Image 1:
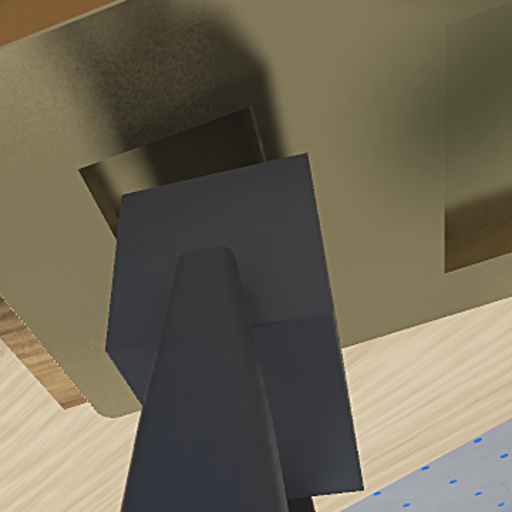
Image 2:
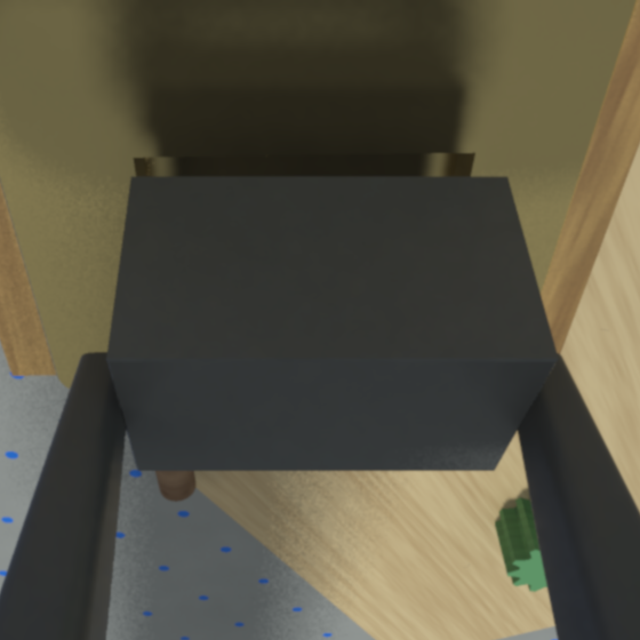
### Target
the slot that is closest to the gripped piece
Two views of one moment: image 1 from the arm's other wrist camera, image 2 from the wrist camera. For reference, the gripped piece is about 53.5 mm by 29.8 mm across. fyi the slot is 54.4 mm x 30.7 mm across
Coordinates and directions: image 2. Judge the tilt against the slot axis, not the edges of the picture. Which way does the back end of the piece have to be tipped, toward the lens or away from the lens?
Toward the lens
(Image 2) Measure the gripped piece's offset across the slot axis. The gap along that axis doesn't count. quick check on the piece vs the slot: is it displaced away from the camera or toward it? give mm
toward the camera, 5.4 mm
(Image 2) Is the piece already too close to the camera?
Yes
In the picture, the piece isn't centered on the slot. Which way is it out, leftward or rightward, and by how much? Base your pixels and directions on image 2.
Rightward, 1.7 mm
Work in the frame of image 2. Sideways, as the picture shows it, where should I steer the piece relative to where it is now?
Further left
